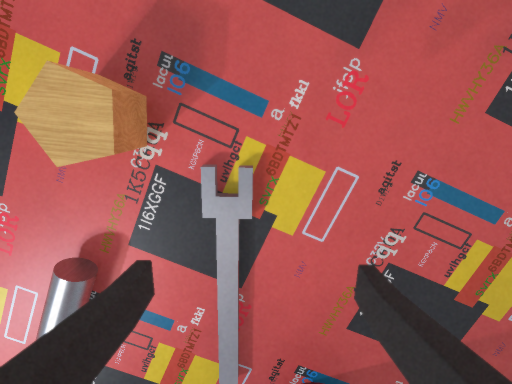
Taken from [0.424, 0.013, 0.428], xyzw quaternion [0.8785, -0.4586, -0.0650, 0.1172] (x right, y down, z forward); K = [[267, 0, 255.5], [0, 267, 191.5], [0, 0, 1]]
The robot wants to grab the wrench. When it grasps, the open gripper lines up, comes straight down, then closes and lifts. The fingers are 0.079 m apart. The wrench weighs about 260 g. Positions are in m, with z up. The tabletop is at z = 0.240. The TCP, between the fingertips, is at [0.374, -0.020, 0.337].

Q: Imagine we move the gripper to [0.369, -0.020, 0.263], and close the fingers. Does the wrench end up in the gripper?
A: No
